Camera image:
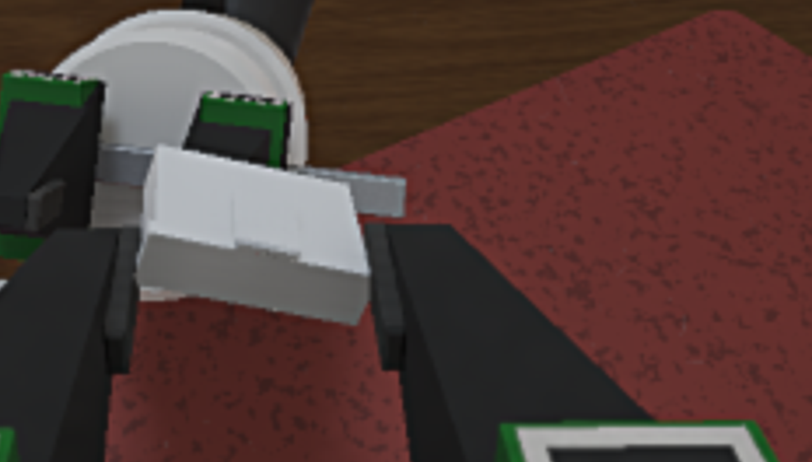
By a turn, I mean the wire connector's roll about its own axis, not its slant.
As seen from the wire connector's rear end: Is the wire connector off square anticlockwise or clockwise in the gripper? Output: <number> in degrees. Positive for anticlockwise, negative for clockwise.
-18

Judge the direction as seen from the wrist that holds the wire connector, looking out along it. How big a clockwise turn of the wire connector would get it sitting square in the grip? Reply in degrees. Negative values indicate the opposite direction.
-18
